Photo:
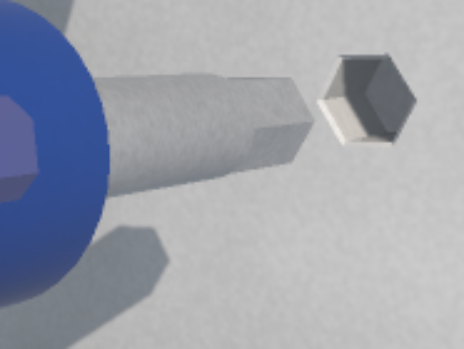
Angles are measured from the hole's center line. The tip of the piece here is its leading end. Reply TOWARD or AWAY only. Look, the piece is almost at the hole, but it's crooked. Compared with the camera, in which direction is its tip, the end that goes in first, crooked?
AWAY

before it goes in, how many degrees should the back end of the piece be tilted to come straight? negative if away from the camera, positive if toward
-5°

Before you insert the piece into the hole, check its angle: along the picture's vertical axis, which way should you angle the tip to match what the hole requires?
Up

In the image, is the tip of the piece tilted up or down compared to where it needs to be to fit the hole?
down

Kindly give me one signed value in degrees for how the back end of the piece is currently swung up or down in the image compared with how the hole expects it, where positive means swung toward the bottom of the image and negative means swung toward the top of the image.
-2°
